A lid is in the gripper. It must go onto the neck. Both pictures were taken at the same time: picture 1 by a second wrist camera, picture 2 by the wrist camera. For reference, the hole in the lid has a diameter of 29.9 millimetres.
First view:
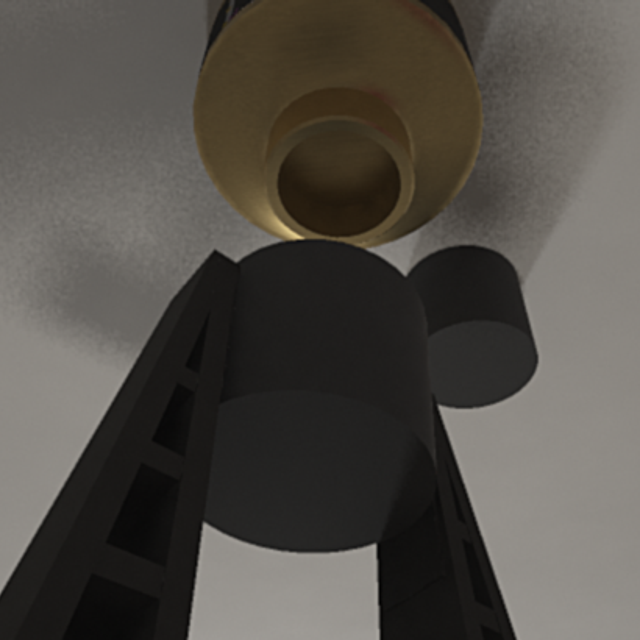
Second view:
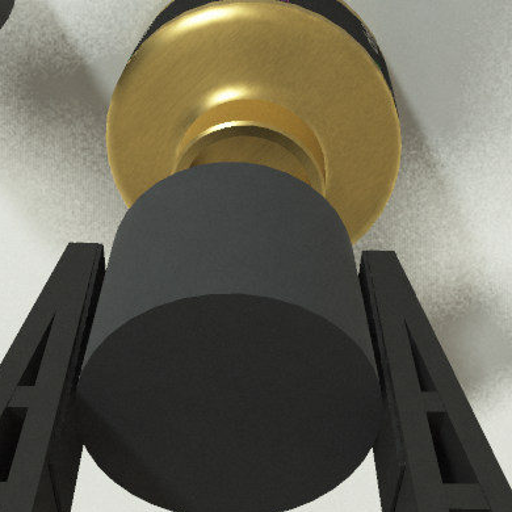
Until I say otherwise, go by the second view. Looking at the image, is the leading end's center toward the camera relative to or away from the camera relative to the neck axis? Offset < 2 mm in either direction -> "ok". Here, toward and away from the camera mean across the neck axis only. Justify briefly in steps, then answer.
The second view: leading end at [233, 271], neck at [247, 196]
The first view: leading end at [318, 328], neck at [339, 187]
Let g be the gap along the axis, d the offset away from the second view's camera, and s the offset to the right in the second view
s ≈ -0.4 mm
In the second view it looks 10.7 mm out along the axis: 0.46 g + 0.89 d = 10.7
In the first view it looks 21.6 mm out along the axis: 0.55 g - 0.58 d - 0.6 s = 21.6
Solving: g = 33.3 mm, d = -5.2 mm
=> toward
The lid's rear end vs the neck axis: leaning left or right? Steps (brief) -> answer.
Leading end at [233, 271]
30 mm back along its center line: [230, 417]
If it were straight, that would be at [211, 414]
The difference has a component of 18.9 px right
At about 8.92 px/mm, that's 18.9 / 8.92 = 2.1 mm
Its rear end leans asin(2.1 / 30) = 4° that way, so its leading end points left
=> right
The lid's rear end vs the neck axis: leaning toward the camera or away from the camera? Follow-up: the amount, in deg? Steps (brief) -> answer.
Leading end at [233, 271]
30 mm back along its center line: [230, 417]
If it were straight, that would be at [211, 414]
The difference has a component of 1.2 px away from the camera
At about 6.6 px/mm, that's 1.2 / 6.6 = 0.2 mm
Its rear end leans asin(0.2 / 30) = 0° that way
=> 0°
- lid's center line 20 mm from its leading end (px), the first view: [309, 423]
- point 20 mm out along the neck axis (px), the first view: [339, 255]
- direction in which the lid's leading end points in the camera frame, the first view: [0.02, -0.70, 0.71]
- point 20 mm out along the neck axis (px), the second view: [239, 254]
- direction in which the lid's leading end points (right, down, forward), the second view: [-0.05, -0.59, 0.81]
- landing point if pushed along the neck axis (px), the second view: [249, 169]
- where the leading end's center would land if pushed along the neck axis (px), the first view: [321, 205]
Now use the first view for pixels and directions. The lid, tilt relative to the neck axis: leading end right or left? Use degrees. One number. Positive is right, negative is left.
3
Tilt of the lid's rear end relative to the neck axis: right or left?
left
